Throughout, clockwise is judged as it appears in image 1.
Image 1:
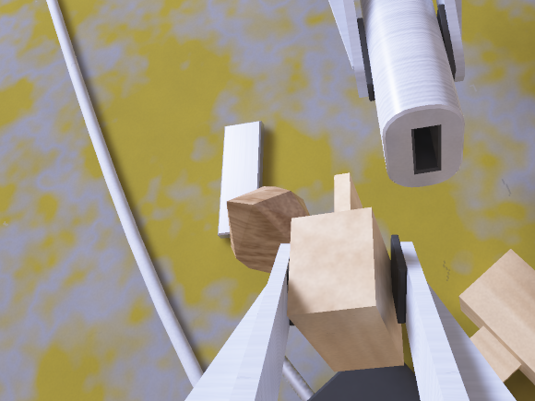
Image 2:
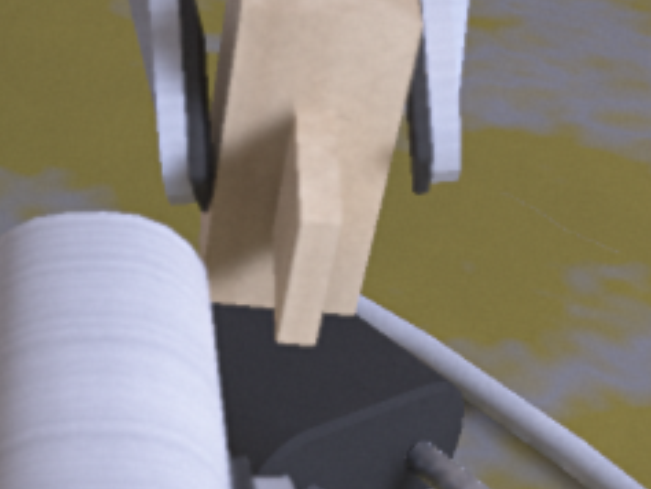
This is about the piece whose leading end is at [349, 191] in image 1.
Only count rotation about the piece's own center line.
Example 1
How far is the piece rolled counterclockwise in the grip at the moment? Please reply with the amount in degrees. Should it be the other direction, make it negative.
13
